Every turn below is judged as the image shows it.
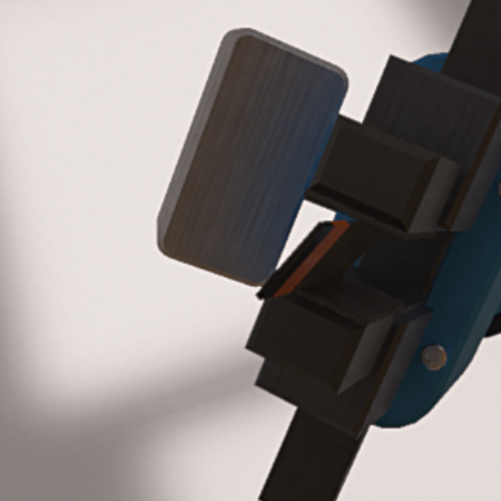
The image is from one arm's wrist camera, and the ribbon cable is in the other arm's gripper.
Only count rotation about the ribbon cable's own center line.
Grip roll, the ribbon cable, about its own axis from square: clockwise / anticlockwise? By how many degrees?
clockwise, 19.6°
